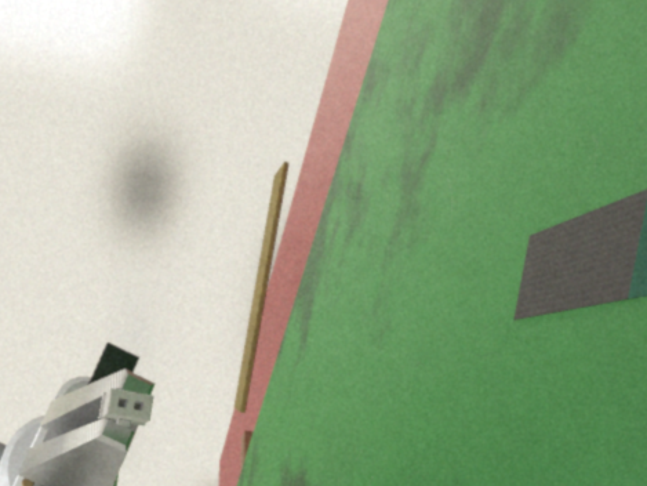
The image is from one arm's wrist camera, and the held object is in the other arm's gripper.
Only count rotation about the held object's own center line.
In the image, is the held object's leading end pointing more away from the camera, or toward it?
Toward
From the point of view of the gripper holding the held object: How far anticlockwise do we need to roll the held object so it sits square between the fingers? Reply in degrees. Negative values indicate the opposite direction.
15
